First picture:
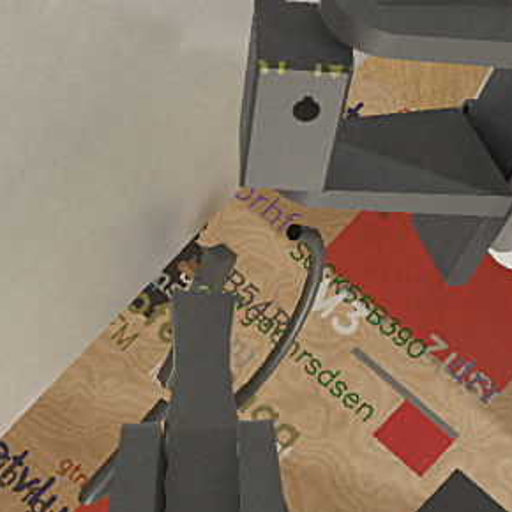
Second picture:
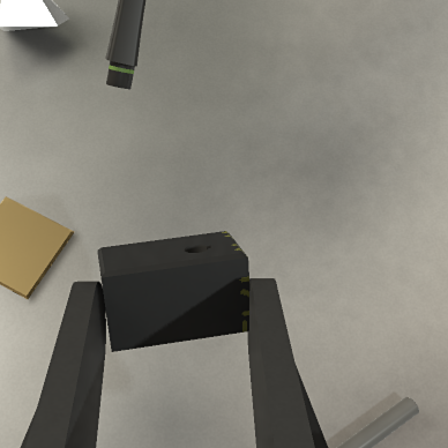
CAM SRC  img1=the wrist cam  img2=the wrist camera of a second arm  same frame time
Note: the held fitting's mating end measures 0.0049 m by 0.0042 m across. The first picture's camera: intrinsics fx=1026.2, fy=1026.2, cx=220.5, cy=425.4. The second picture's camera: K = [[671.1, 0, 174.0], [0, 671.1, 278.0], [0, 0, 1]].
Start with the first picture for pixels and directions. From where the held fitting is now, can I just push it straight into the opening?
Not yet. Swing the held fitting's back end 17° away from the camera, pivoting on its tip. Shift the held fitting 16.9 mm right and 8.6 mm towards the camera. Then slide it straight in.
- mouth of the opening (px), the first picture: x=306, y=110
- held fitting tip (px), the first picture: x=202, y=290
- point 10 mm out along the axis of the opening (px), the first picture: x=308, y=154
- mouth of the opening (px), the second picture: x=196, y=248
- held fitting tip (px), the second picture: x=116, y=86
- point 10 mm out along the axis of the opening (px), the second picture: x=191, y=198
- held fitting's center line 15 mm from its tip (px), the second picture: x=130, y=5
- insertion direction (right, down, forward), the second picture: [0.09, 0.92, 0.37]
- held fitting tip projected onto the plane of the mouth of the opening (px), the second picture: x=133, y=232
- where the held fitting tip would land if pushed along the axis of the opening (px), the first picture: x=204, y=153
